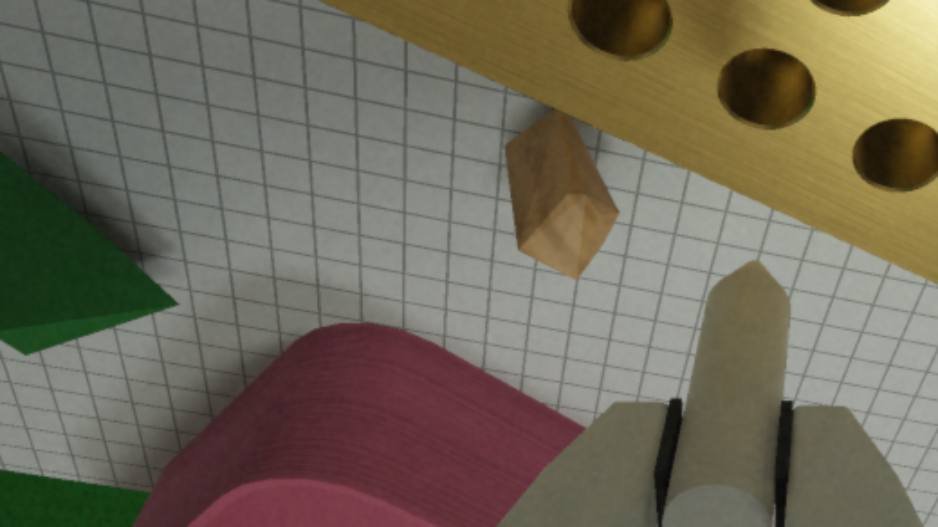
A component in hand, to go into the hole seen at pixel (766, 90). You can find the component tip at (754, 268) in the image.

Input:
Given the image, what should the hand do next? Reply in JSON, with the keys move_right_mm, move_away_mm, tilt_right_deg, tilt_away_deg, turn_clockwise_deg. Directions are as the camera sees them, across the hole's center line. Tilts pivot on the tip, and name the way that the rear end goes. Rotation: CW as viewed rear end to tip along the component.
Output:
{"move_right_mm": -1.0, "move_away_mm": -10.4, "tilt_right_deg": 1, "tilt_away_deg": 13, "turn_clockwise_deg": 0}
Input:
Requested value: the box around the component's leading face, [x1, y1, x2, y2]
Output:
[744, 260, 764, 277]
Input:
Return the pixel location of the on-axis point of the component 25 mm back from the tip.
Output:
(740, 363)
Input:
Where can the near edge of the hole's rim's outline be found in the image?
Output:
(770, 51)
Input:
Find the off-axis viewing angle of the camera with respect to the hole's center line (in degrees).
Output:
36
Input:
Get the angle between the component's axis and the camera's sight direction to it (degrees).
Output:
31
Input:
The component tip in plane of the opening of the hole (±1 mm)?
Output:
no
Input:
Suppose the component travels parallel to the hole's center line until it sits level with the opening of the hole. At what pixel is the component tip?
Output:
(767, 139)
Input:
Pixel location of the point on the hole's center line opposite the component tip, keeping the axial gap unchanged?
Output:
(752, 218)
